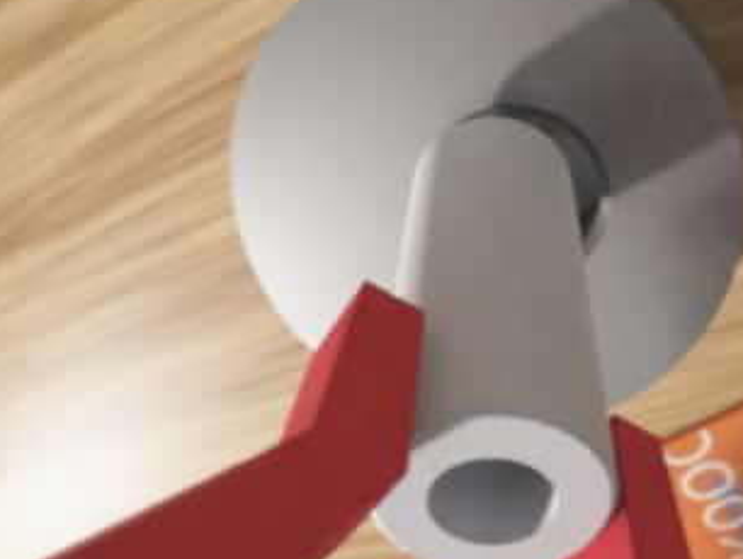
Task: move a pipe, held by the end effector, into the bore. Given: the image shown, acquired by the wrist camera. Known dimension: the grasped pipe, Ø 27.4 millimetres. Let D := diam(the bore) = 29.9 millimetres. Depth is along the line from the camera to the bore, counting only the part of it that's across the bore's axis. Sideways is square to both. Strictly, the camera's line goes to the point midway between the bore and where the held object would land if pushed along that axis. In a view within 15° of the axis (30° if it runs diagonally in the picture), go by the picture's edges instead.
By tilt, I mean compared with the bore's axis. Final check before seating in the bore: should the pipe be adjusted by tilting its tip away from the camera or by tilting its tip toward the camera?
It should be adjusted by tilting its tip 2° away from the camera.
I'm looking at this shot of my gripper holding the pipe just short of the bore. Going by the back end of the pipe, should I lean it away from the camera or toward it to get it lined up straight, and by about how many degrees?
Toward the camera, 2°
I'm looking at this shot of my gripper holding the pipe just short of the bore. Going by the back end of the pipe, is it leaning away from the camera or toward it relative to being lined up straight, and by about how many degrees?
Away from the camera, 2°
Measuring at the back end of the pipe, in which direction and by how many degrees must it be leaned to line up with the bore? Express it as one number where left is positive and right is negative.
+15°
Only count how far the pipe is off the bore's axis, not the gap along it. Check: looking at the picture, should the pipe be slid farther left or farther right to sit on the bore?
Farther right
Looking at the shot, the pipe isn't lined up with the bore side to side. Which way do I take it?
Right
